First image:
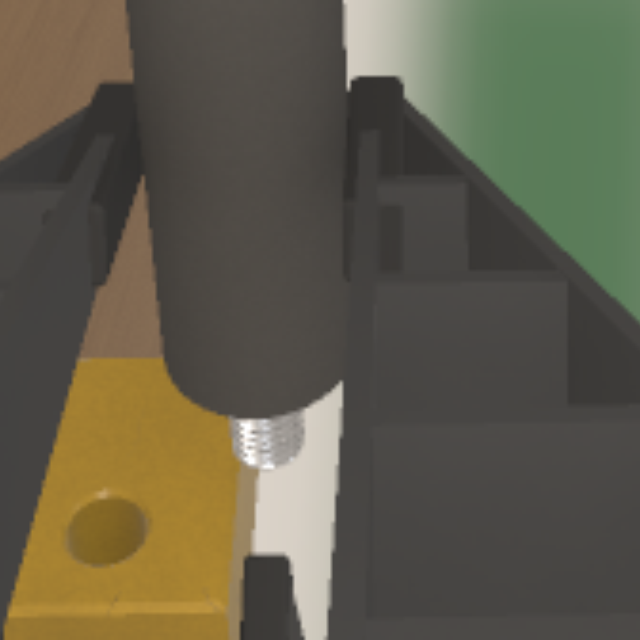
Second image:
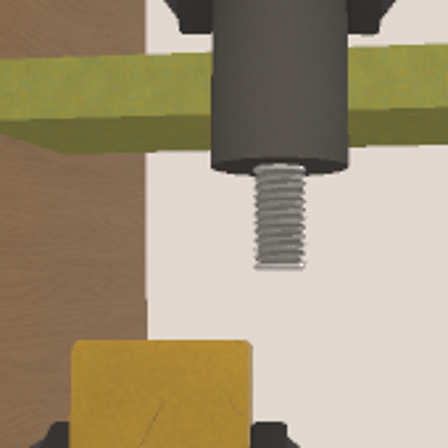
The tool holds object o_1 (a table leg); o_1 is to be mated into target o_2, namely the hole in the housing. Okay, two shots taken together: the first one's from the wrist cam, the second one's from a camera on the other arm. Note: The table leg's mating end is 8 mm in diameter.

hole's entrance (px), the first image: [106, 527]
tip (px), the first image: [268, 441]
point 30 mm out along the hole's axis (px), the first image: [78, 326]
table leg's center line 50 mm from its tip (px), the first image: [240, 71]
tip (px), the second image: [279, 269]
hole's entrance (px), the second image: [152, 340]
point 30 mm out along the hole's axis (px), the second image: [154, 132]
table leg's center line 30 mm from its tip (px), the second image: [279, 67]
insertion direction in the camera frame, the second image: [0.00, 0.99, -0.13]
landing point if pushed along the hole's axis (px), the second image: [279, 340]
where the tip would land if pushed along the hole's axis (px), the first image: [273, 507]
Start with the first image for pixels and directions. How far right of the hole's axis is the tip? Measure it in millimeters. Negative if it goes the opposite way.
18
